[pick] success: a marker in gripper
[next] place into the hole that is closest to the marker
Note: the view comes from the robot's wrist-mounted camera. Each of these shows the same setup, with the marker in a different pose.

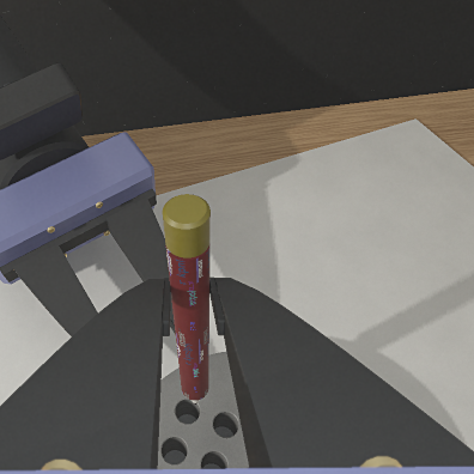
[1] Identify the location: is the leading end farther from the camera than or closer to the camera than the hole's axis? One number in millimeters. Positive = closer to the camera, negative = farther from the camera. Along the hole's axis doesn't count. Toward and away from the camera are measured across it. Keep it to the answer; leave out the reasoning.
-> 2.0
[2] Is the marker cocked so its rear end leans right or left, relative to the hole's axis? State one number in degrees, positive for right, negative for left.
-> -2.3
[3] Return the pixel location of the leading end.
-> (195, 403)
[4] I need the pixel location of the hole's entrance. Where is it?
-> (187, 410)

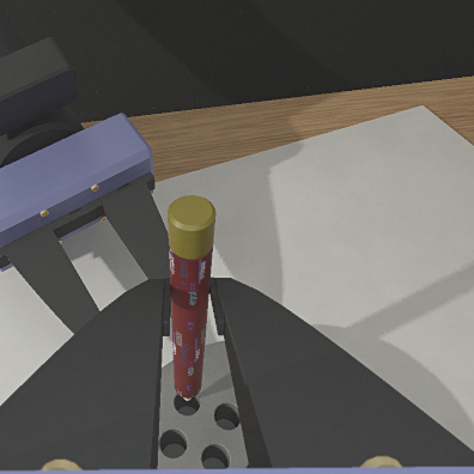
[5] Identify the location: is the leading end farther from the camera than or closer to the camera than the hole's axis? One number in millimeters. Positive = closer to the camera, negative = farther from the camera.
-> 0.0
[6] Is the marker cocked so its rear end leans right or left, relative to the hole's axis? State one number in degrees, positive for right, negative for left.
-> 0.0
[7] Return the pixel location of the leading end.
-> (187, 400)
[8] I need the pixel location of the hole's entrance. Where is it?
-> (187, 401)

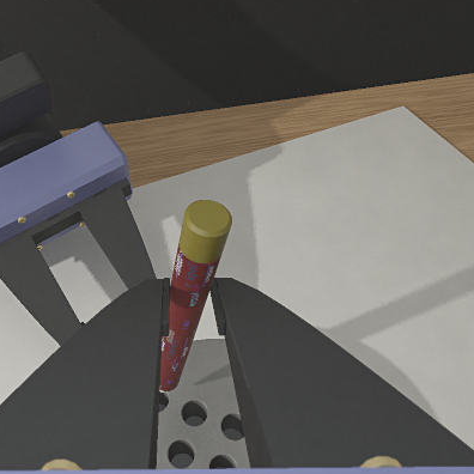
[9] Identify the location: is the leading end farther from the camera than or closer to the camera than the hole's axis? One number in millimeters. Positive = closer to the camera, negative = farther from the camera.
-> 1.0
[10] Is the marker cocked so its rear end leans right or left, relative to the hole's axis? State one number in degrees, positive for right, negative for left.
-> 7.8
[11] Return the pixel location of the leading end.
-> (162, 392)
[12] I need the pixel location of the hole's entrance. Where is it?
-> (156, 399)

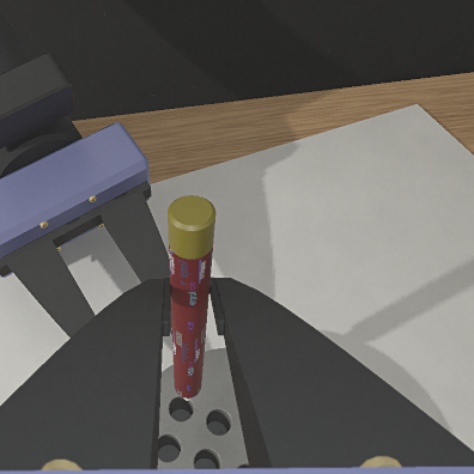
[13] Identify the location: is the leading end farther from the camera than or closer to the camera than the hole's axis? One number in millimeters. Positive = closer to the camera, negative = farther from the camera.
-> 1.4
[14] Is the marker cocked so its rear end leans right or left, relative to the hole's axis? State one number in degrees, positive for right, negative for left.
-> -0.6
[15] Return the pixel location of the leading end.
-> (187, 400)
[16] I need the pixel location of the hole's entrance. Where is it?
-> (181, 408)

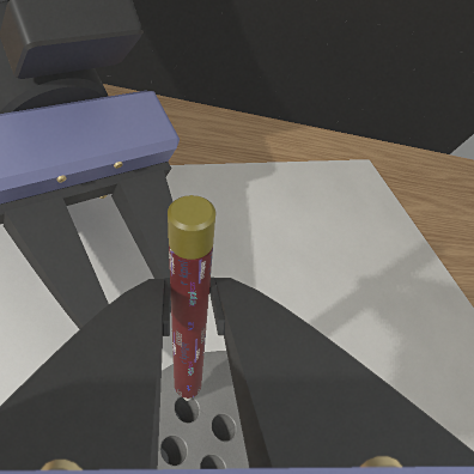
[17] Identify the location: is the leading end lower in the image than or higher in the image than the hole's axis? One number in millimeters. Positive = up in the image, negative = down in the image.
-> 3.8
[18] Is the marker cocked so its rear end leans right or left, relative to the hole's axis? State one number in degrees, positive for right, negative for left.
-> -21.8
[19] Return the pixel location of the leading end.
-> (187, 400)
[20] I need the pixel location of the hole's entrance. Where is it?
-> (187, 408)
